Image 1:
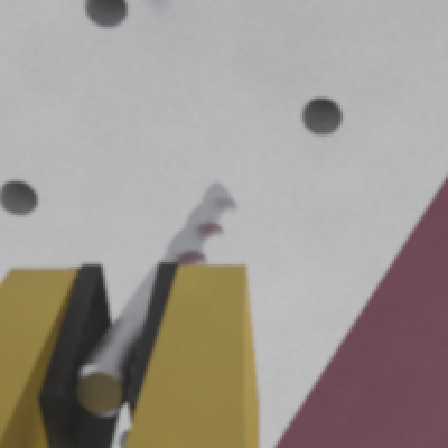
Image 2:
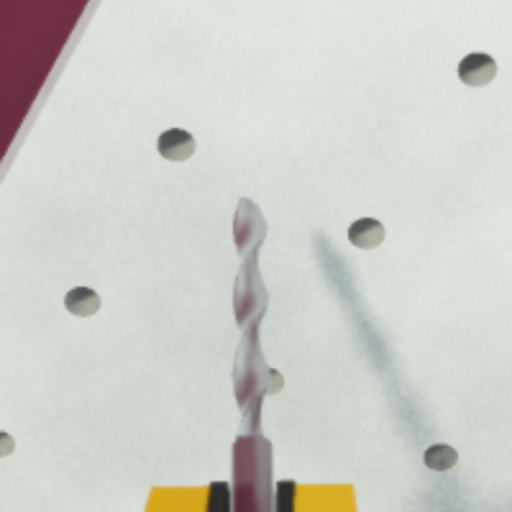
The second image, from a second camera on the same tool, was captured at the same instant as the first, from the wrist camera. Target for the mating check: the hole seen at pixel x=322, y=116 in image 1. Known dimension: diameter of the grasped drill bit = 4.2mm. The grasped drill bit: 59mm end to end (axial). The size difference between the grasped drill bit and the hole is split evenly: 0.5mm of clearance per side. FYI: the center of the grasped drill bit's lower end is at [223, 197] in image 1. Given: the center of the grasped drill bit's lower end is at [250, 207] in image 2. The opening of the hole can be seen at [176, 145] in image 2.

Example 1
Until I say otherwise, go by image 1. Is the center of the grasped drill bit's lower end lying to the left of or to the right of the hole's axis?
Left
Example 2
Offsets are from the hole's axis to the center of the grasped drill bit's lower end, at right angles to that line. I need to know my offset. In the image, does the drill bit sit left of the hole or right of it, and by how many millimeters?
Left of it, 10.1 mm
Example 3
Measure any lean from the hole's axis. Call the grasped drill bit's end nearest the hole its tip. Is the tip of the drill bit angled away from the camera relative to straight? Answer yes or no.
yes
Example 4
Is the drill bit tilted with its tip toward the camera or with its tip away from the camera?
It's tilted 12° with its tip away from the camera.
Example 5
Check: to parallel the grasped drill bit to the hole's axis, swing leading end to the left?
Yes
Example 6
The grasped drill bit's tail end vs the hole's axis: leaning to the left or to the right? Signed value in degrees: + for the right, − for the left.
-5
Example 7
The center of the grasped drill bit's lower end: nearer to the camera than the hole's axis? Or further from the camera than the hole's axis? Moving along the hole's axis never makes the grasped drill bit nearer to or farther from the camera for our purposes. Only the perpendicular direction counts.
Further
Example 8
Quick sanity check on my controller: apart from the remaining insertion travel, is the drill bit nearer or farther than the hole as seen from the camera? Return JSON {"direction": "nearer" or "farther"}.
{"direction": "farther"}
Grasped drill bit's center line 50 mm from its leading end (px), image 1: [126, 349]
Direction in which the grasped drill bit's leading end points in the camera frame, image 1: [0.03, -0.32, 0.95]
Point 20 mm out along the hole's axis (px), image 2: [160, 234]
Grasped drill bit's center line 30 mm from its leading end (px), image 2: [251, 422]
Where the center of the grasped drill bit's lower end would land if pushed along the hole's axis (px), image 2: [256, 130]
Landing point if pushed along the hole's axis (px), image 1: [237, 133]
